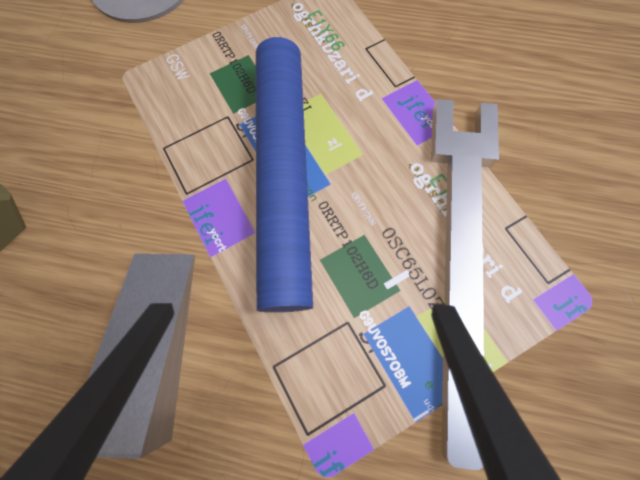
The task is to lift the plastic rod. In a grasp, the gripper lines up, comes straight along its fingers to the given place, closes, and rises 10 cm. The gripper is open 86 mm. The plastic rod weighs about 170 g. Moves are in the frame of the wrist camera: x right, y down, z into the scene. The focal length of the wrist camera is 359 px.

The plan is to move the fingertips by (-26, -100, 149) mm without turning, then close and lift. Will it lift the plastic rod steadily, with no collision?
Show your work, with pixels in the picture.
Open fingertips: (220, 137) and (334, 136)
Their height above the table: 8 mm
Way in: clear.
The fingers overlap it by 40 mm from their tips.
Width at the pads: 35 mm
Once gripped, the pads press on it about 5° from head-on.
Weight: about 170 g
Center of mass: (281, 168)
The pads can hold that.
Answer: Yes

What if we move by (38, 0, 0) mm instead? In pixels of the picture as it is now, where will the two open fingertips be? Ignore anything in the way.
(287, 307) and (548, 309)

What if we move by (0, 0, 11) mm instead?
(186, 302) and (422, 303)
